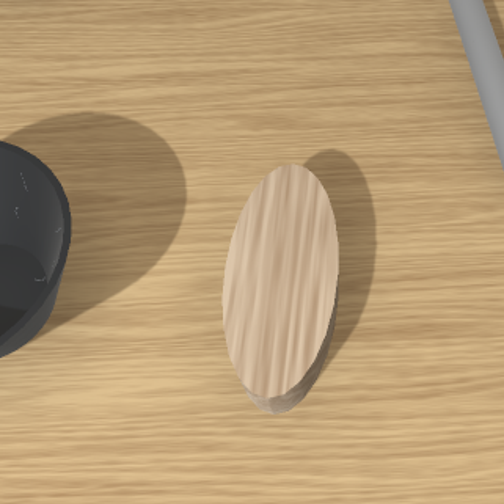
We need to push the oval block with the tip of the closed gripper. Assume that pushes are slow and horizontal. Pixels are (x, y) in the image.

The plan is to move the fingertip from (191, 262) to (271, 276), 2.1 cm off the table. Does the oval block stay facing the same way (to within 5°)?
Yes
